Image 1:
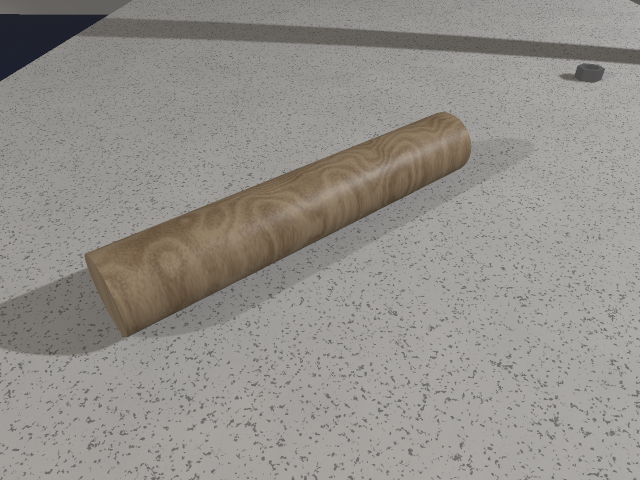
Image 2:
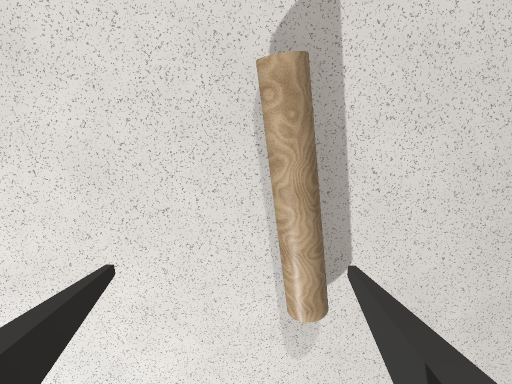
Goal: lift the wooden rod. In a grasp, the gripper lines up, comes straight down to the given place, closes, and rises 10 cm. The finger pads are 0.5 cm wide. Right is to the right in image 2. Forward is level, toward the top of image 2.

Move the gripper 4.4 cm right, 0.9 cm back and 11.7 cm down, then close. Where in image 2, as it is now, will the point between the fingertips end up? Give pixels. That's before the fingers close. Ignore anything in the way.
(299, 200)

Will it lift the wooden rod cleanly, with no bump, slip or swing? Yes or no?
Yes
